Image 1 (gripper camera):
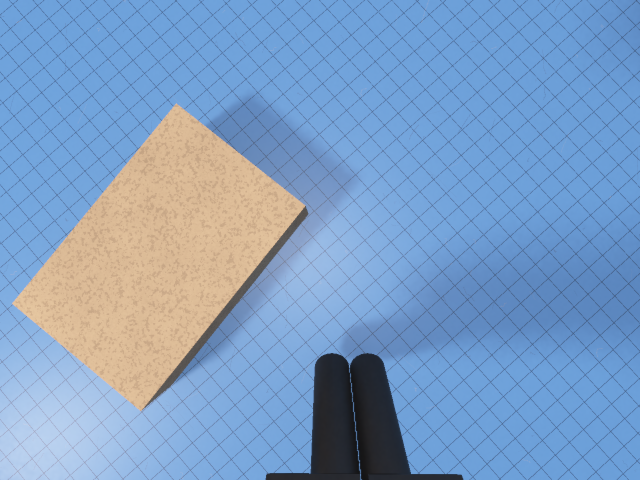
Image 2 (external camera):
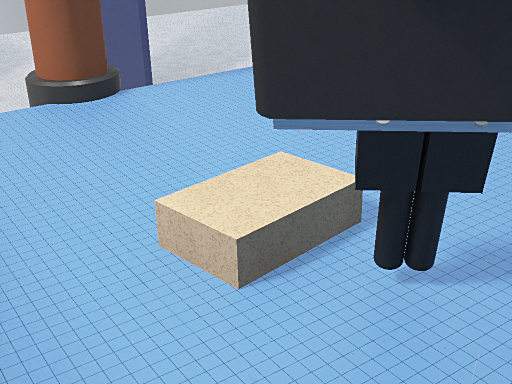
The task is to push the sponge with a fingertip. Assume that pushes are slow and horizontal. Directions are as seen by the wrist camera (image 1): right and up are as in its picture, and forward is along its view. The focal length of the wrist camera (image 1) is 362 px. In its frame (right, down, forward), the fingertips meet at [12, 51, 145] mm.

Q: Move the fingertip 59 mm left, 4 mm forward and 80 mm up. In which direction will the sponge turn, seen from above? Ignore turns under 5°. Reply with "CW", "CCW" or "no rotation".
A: CCW

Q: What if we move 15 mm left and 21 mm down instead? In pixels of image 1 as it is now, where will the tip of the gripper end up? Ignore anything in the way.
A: [312, 418]

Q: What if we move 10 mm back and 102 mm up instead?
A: [351, 104]
